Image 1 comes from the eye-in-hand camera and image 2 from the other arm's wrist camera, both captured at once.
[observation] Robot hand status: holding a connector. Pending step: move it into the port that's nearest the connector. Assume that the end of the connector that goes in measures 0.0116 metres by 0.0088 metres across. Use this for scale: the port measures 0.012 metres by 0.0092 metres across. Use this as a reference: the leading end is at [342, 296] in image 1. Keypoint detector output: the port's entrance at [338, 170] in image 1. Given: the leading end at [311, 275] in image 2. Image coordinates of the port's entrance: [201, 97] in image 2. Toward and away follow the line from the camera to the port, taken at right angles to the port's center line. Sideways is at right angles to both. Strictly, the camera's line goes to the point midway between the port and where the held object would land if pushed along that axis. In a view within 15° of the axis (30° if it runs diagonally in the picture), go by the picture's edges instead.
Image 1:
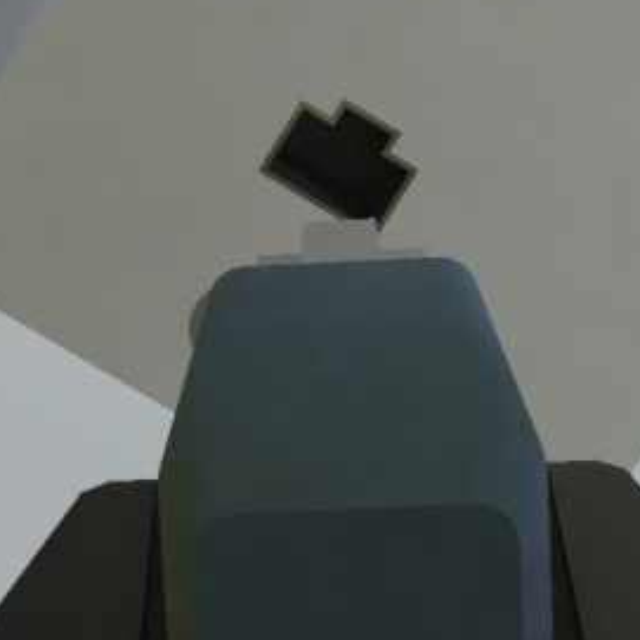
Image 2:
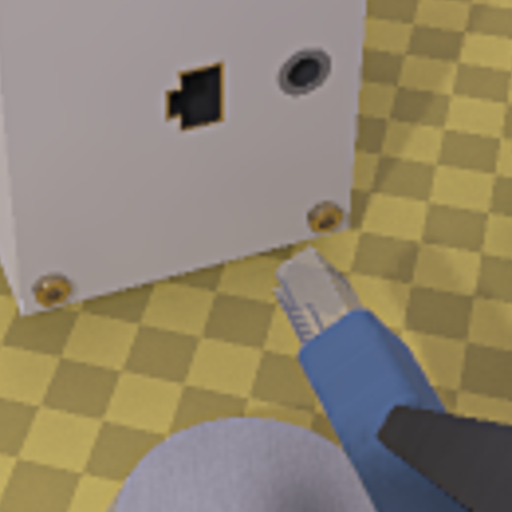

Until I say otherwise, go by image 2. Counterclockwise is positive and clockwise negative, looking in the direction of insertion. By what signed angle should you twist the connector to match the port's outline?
-34°
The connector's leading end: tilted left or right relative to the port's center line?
right
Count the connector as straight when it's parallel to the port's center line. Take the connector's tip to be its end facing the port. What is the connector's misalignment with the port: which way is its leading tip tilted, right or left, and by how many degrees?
Right, 2 degrees
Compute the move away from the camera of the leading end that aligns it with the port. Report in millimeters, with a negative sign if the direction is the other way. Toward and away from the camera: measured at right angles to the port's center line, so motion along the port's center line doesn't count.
0
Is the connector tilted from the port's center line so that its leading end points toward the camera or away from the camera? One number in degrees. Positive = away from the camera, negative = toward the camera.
0
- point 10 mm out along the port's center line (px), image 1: [338, 192]
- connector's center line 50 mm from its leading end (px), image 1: [357, 597]
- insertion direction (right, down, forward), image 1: [0.02, -0.17, 0.99]
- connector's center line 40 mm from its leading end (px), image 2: [433, 496]
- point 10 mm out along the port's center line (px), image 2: [224, 133]
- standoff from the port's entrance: 44 mm
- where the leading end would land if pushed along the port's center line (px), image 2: [201, 96]
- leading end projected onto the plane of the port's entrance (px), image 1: [339, 171]
